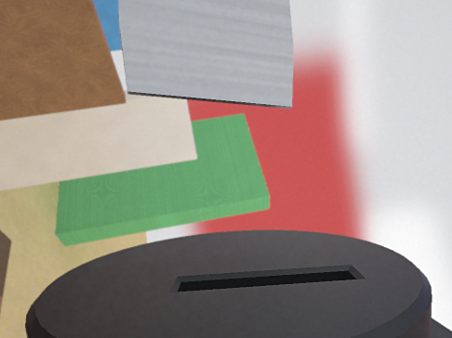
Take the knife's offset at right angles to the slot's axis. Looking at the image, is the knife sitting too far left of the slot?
Yes

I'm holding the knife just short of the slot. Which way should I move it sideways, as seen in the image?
Right.

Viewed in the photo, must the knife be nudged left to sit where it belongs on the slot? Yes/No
No

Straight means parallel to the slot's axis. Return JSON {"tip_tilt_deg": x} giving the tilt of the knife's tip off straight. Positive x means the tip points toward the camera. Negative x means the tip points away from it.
{"tip_tilt_deg": 17}

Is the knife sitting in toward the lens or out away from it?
in

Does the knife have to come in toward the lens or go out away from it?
out
